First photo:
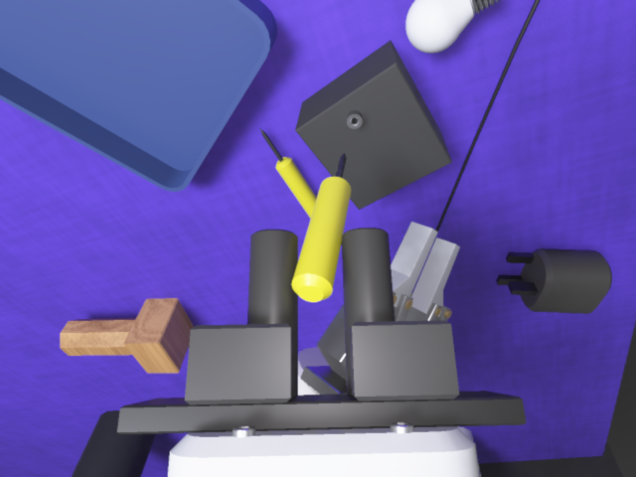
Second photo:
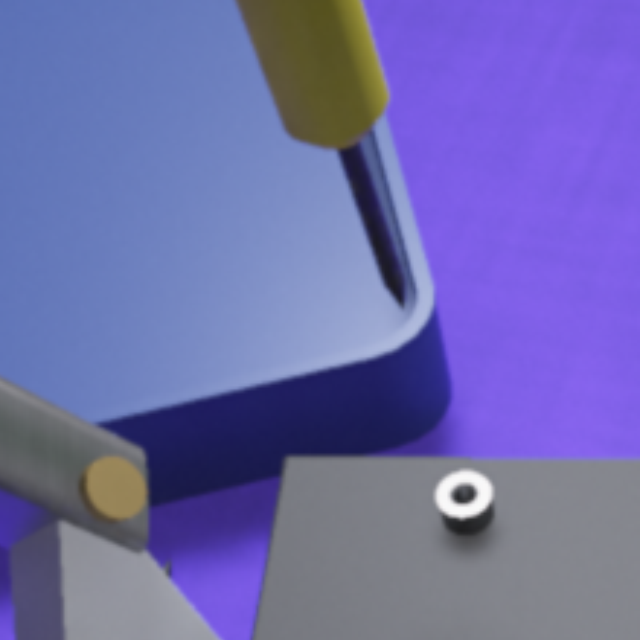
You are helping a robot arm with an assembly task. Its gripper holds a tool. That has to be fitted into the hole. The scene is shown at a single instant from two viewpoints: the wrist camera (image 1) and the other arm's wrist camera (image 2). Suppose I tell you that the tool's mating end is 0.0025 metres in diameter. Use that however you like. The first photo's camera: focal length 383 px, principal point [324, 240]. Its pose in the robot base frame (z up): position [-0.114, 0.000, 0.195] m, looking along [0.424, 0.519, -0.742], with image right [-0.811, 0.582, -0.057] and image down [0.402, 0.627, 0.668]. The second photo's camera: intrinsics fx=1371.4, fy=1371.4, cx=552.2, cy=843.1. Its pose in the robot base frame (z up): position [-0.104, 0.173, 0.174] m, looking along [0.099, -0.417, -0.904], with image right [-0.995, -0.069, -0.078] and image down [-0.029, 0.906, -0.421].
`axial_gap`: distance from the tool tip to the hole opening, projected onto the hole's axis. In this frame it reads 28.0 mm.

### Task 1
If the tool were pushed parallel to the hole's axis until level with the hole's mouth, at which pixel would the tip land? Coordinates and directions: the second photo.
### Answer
[442, 479]
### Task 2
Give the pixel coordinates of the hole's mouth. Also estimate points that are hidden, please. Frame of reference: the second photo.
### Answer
[463, 494]
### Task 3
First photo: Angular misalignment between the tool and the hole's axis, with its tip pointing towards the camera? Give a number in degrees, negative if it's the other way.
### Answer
+1.4
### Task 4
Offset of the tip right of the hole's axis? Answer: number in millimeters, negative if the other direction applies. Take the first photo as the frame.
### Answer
-4
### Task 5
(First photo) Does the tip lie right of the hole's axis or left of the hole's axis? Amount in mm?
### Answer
4 mm left
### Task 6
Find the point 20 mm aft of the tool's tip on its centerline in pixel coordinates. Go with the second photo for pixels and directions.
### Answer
[347, 142]
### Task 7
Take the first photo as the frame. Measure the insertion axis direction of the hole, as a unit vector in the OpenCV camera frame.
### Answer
[0.06, -0.67, 0.74]
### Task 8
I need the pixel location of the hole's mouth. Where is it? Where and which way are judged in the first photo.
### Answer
[354, 121]
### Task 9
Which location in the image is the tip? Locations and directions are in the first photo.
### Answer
[344, 153]
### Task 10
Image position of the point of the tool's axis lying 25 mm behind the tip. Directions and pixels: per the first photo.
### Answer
[335, 192]
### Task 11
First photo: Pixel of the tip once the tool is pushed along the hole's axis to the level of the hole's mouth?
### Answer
[345, 121]
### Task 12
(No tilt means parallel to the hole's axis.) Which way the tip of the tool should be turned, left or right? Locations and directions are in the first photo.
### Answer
It should be turned to the left.
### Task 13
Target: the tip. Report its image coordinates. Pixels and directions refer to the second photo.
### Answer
[403, 308]
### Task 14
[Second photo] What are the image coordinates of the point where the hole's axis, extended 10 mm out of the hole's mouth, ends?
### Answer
[452, 439]
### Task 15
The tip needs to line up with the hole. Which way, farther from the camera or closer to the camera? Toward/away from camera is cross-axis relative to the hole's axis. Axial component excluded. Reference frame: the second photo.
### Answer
closer
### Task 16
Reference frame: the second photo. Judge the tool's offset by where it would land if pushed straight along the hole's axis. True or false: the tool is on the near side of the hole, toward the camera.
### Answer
False
